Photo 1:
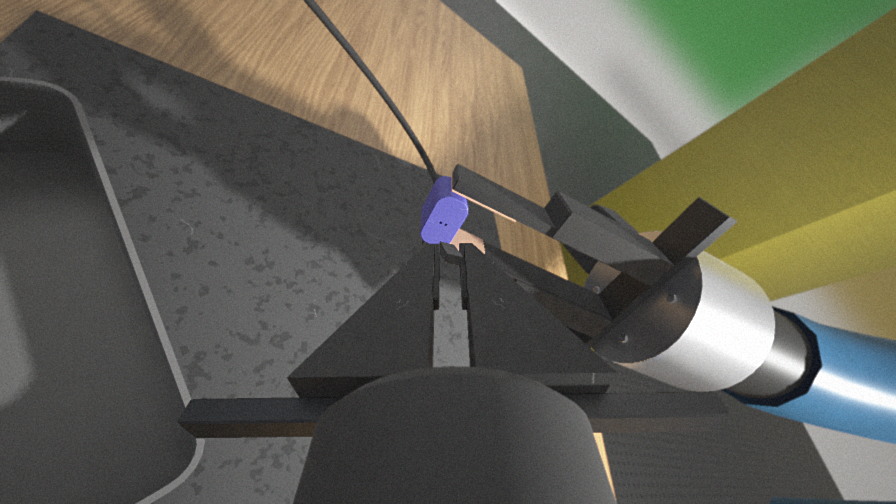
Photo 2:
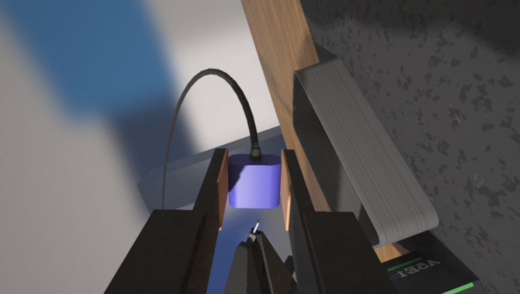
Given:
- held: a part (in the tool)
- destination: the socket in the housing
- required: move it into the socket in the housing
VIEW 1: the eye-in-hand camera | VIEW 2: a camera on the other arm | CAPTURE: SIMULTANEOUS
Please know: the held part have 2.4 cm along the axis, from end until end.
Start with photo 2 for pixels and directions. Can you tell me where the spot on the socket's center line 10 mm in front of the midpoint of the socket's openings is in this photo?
(254, 217)

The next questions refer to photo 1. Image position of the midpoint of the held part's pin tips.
(443, 242)

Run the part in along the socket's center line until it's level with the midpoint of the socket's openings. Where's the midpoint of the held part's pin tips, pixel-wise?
(442, 228)

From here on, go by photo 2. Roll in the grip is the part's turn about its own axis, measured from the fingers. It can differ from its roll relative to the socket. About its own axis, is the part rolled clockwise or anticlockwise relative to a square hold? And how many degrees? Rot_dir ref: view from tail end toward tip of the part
Hard to tell from this view: probably between 46 deg clockwise and 10 deg clockwise. I'd look again from closer, or from another side.

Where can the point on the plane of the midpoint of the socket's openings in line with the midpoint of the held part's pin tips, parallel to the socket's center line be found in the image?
(259, 201)

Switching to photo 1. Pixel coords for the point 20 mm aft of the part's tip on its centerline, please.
(451, 256)

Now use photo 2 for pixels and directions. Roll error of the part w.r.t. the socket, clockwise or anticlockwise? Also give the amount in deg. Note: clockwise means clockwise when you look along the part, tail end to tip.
Hard to tell from this view: probably between 2 deg anticlockwise and 38 deg anticlockwise. I'd look again from closer, or from another side.

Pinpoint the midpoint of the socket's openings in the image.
(254, 200)

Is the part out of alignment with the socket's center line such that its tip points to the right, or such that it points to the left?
Right

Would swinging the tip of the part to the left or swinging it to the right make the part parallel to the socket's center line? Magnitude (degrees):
Left, 20 deg

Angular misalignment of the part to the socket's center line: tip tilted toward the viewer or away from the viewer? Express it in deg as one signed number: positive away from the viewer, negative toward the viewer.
-2

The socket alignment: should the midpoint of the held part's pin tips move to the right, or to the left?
Left

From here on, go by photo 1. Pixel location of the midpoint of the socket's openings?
(443, 223)

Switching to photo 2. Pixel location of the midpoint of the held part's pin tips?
(258, 221)

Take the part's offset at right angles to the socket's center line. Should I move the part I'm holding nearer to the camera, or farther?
I should move it farther.

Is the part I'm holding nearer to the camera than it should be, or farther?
It's nearer than it should be.

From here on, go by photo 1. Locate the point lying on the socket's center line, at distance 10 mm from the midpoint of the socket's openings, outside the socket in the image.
(443, 235)

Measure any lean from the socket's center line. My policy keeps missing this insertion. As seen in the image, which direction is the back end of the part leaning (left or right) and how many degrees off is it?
Right, 8 degrees

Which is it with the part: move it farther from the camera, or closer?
Move it closer to the camera, 2.3 mm.

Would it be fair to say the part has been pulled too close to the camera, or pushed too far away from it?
pushed
